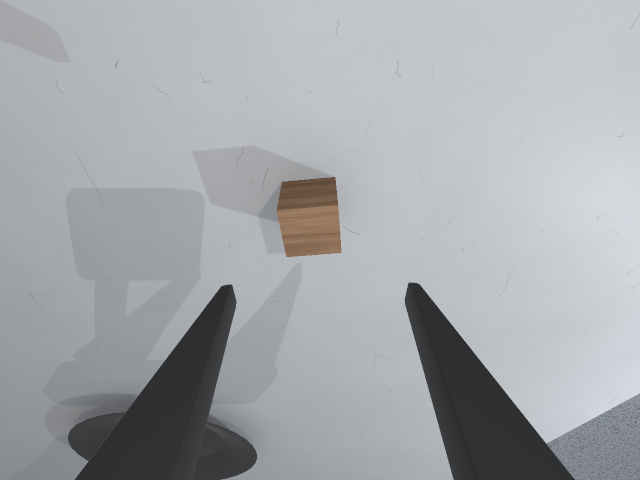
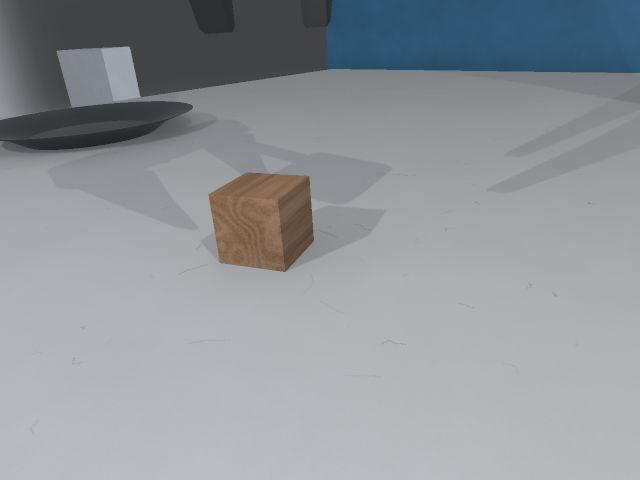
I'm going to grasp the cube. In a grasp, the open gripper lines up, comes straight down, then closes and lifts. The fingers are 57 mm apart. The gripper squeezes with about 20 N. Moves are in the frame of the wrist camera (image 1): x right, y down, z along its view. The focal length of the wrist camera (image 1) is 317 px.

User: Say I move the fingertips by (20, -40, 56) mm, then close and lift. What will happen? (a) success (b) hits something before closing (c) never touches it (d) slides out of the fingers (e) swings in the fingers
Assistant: b

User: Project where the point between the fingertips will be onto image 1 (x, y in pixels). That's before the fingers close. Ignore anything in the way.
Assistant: (359, 195)

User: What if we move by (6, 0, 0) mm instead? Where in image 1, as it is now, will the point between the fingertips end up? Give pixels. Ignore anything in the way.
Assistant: (337, 292)

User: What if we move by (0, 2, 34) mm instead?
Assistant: (320, 284)
